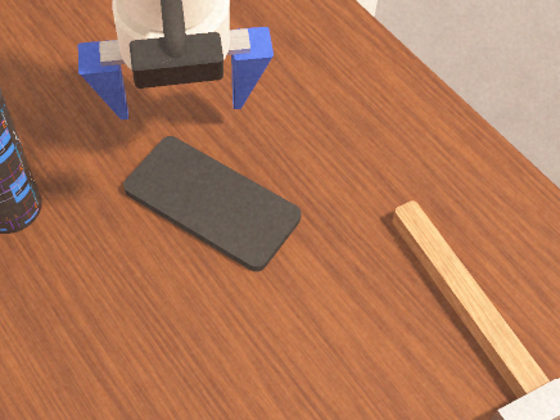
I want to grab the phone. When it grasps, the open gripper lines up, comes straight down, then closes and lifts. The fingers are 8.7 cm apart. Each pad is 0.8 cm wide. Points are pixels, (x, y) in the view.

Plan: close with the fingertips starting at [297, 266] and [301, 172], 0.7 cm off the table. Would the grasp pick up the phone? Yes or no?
No
